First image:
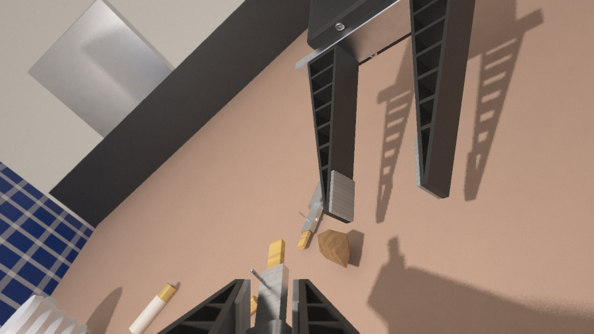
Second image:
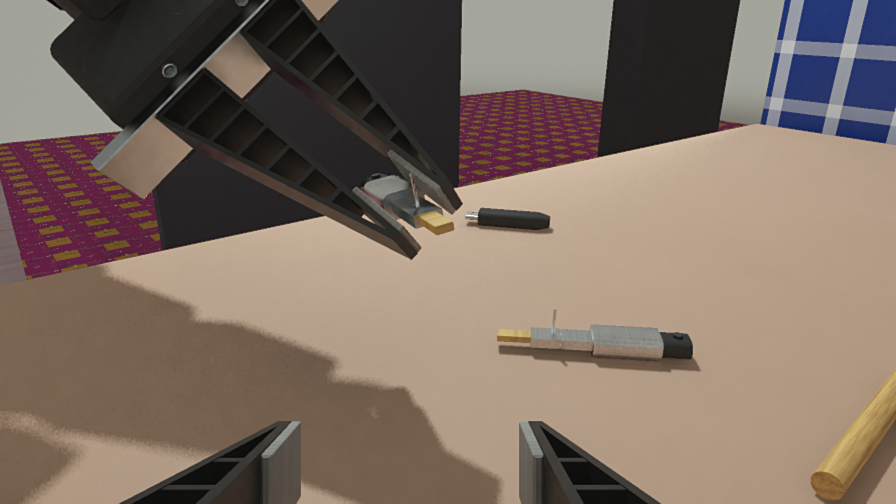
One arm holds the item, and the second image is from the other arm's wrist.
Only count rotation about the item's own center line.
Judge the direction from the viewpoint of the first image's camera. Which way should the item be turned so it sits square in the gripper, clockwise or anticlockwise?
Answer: Clockwise
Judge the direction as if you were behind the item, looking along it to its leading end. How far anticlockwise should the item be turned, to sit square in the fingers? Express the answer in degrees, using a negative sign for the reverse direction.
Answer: -32
